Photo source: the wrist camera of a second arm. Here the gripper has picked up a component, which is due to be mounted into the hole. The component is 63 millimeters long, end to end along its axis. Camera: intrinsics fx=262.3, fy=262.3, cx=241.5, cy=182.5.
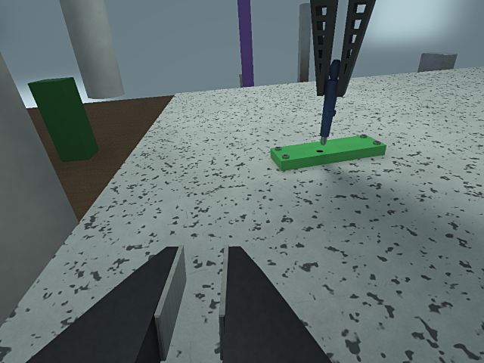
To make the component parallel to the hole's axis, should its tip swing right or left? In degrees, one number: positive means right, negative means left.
4
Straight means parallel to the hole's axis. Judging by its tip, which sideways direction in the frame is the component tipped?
Left
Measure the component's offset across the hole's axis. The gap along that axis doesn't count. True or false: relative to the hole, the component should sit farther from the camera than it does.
True
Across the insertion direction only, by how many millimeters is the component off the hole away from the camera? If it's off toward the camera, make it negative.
-3.4 mm
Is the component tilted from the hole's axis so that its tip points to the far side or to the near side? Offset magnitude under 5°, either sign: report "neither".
neither
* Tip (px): (322, 144)
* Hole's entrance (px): (319, 151)
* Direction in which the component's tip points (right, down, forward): [0.00, 0.86, 0.50]
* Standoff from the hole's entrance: 7.1 mm
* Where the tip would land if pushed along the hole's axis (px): (322, 152)
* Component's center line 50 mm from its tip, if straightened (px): (328, 79)
